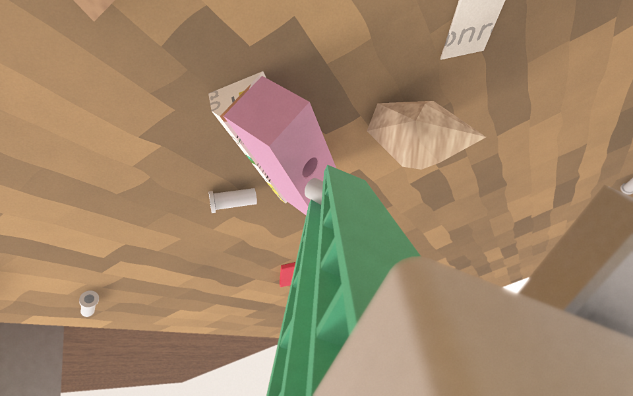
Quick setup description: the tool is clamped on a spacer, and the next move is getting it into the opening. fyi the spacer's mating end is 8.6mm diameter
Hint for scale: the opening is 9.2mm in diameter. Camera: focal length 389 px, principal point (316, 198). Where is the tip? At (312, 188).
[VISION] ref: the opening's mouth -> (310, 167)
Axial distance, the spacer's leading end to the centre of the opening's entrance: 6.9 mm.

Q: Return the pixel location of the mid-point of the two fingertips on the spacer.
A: (336, 192)

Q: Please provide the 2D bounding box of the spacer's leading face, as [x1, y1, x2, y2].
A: [304, 177, 319, 198]

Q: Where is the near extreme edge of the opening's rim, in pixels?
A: (306, 164)

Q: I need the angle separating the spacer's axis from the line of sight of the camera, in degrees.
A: 52 degrees

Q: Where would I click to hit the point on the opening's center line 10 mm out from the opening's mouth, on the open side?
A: (328, 179)

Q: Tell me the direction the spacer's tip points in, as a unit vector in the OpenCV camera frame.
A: [-0.71, -0.37, 0.60]

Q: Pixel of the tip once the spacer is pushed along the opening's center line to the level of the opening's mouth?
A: (300, 179)

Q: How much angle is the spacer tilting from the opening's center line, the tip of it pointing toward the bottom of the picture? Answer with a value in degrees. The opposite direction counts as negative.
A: 6

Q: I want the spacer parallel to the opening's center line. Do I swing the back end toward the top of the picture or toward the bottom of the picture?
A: Down

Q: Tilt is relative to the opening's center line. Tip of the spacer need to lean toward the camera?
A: Yes

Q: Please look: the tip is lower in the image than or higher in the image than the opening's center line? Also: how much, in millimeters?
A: Lower, 6.4 mm

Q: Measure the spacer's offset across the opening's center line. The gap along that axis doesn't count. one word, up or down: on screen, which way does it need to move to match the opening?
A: up

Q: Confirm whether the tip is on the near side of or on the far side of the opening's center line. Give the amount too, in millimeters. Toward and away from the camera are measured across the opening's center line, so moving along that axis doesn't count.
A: Near side, 1.8 mm

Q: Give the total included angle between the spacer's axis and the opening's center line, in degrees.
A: 12 degrees
